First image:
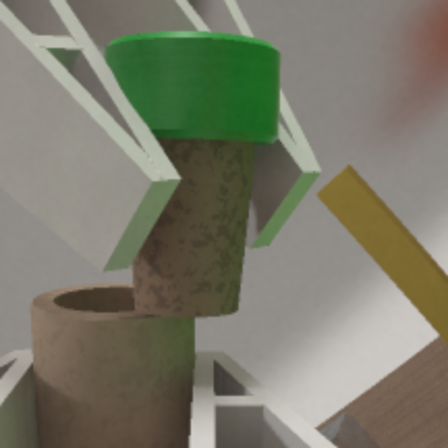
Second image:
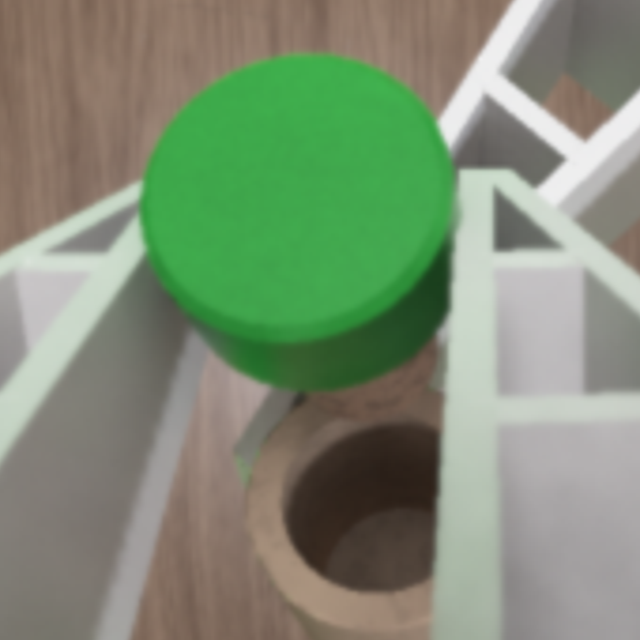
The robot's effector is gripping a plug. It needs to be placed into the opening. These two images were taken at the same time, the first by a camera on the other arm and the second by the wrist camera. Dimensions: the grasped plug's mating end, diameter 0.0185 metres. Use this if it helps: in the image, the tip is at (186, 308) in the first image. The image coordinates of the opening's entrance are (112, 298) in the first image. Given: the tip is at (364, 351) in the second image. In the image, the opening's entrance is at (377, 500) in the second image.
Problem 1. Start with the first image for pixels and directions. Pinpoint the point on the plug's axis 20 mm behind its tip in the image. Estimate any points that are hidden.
(189, 172)

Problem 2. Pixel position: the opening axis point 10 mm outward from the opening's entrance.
(111, 236)

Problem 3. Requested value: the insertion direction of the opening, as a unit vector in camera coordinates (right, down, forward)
[0.00, 0.98, 0.18]

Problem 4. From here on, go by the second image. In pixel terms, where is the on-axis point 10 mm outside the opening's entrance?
(368, 471)

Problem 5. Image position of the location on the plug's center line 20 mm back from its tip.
(331, 276)

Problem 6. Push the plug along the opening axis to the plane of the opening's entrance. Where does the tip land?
(365, 353)

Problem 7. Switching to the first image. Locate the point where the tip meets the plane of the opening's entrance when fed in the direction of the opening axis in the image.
(186, 313)

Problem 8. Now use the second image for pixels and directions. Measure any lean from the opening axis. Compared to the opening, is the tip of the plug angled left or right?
Right.

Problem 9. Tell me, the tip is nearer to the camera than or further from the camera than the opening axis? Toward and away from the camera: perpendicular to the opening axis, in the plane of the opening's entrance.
further

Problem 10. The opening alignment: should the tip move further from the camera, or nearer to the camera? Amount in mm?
15.7 mm nearer

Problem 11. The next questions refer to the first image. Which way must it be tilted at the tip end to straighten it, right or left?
right

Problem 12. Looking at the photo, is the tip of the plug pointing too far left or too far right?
It's pointing too far left.

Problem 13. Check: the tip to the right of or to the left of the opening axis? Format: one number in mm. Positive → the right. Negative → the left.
+11.4
